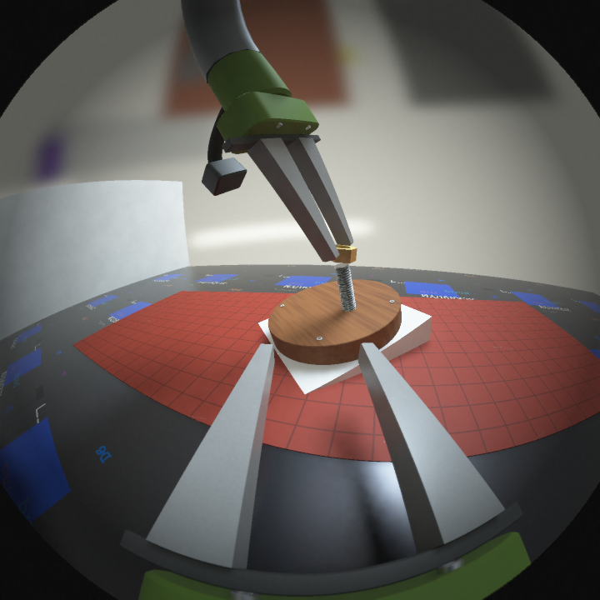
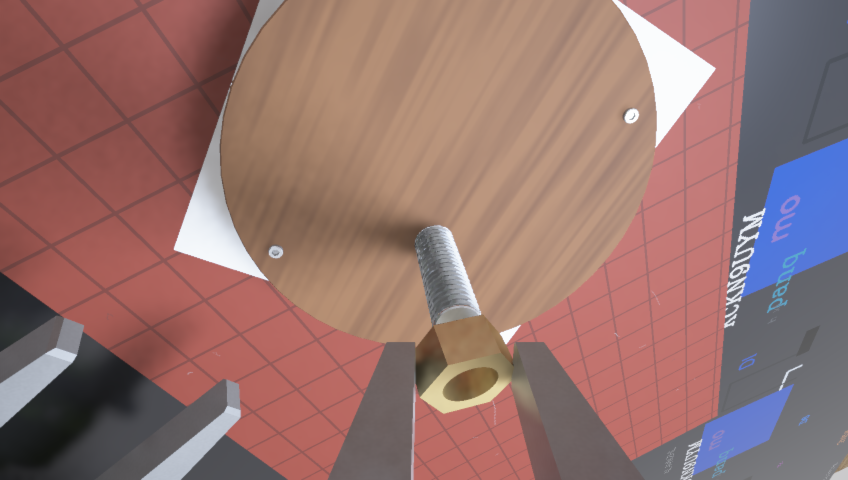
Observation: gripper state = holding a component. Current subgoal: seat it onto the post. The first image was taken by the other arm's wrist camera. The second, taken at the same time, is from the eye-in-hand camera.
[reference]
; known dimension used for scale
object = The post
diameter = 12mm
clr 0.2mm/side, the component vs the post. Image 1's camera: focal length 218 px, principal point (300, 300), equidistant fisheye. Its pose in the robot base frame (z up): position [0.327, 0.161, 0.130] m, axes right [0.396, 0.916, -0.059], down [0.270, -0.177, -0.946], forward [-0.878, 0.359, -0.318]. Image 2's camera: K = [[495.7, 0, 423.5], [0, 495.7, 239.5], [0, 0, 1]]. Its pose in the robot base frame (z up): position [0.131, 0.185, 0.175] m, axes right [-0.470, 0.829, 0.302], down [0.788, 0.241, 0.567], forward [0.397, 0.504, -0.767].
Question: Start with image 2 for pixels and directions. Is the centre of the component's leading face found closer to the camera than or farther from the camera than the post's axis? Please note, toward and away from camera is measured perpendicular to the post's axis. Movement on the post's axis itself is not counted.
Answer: Farther

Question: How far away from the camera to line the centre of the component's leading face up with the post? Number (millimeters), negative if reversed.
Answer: -1.2

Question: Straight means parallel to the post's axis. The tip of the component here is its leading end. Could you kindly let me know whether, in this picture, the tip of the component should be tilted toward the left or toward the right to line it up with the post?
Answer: The tip should be tilted toward the right.

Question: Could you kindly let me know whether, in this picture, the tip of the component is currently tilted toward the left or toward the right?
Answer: The tip is tilted toward the left.

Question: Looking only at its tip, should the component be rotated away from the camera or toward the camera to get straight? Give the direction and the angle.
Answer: Away from the camera, 14°

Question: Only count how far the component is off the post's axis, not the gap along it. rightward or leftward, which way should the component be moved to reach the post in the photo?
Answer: rightward
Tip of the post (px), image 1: (341, 265)
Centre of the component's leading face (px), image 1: (341, 260)
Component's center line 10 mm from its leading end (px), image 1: (342, 247)
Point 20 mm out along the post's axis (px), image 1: (336, 239)
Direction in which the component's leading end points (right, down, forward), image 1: [-0.02, 0.91, 0.41]
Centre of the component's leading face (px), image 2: (455, 345)
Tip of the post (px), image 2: (458, 326)
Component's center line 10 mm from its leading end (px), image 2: (470, 383)
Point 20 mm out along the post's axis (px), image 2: (477, 393)
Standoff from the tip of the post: 4.5 mm
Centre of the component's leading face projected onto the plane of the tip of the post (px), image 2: (451, 332)
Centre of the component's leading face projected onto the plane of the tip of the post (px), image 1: (342, 265)
